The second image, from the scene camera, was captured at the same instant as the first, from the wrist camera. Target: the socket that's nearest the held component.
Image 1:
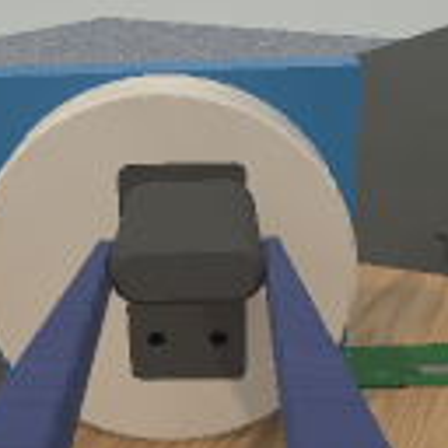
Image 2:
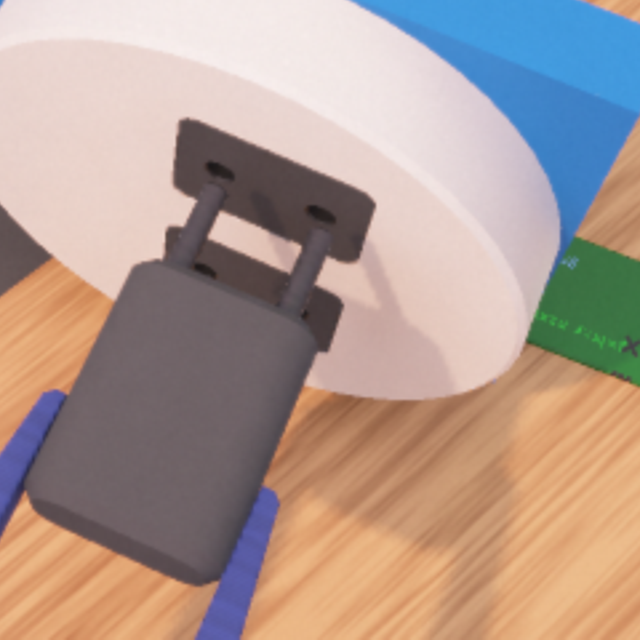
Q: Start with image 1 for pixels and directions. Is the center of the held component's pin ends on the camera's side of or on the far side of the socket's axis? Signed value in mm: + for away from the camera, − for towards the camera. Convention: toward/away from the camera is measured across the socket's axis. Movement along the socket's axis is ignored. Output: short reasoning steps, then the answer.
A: Image 1: tip at (189, 185), socket at (183, 212)
Image 2: tip at (269, 210), socket at (269, 193)
Let g be the gap along the axis, d the offset away from image 1's camera, and s the offset to the right in image 1
s ≈ 1.2 mm
In image 1 it looks -7.4 mm out along the axis: 0.34 g + 0.94 d - 0.01 s = -7.4
In image 2 it looks 2.5 mm out along the axis: 0.89 g + 0.45 d = 2.5
Solving: g = 8.3 mm, d = -10.9 mm
Answer: -10.9
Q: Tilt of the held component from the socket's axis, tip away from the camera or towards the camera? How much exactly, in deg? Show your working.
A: Tip at (189, 185)
50 mm back along its center line: (187, 257)
If it were straight, that would be at (184, 258)
The difference has a component of 1.2 px towards the camera
At about 4.29 px/mm, that's 1.2 / 4.29 = 0.3 mm
Its rear end leans asin(0.3 / 50) = 0° that way
Answer: 0 degrees
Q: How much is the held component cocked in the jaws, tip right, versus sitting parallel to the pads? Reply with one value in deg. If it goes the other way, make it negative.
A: -1
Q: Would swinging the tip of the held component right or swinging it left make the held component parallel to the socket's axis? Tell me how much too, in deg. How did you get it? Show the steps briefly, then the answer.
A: Tip at (189, 185)
50 mm back along its center line: (187, 257)
If it were straight, that would be at (184, 258)
The difference has a component of 3.1 px right
At about 4.66 px/mm, that's 3.1 / 4.66 = 0.7 mm
Its rear end leans asin(0.7 / 50) = 1° that way, so its tip points left
Answer: Right, 1 degree
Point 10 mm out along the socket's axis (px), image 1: (182, 225)
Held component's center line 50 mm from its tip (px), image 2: (144, 483)
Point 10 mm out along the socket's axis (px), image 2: (246, 241)
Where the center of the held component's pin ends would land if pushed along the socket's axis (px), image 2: (288, 170)
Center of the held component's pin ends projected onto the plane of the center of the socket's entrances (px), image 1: (190, 176)
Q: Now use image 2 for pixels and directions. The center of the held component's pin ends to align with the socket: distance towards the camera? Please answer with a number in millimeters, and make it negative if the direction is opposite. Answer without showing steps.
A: -11.0
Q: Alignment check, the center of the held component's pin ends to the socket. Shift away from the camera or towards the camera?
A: Away
